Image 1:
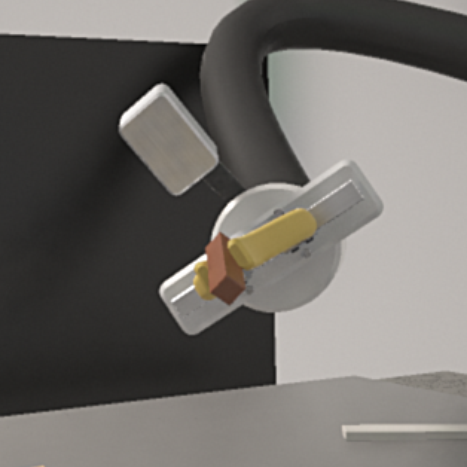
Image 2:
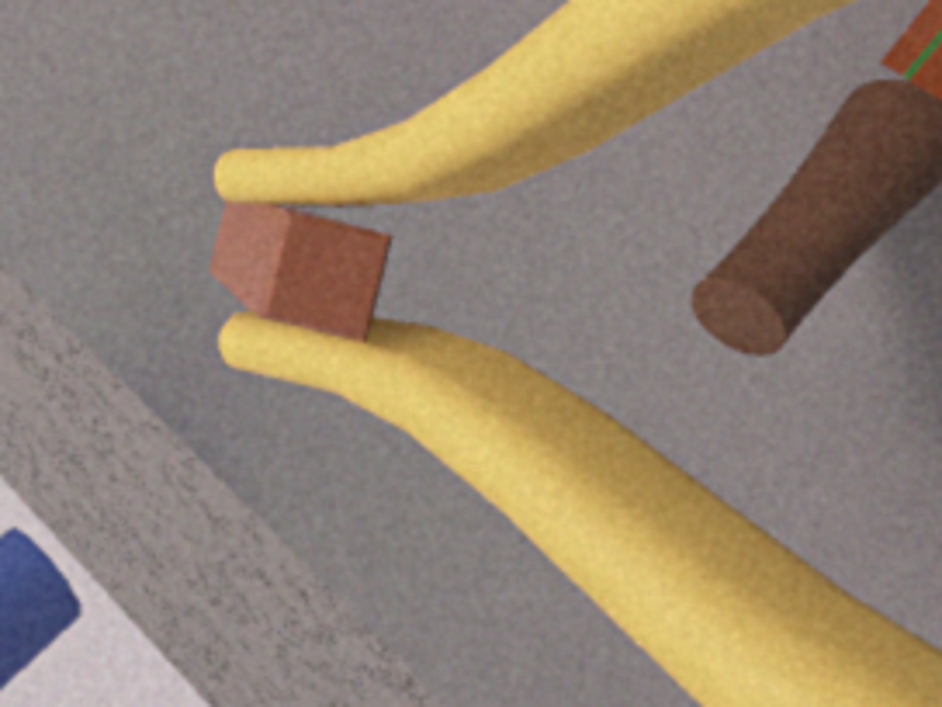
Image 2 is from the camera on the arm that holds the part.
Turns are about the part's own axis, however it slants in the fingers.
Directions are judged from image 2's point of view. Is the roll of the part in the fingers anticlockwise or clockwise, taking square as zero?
clockwise
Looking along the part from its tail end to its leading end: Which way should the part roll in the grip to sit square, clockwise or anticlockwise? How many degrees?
15.5° anticlockwise
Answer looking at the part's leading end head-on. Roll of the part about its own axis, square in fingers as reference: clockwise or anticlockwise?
anticlockwise
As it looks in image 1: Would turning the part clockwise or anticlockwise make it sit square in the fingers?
clockwise
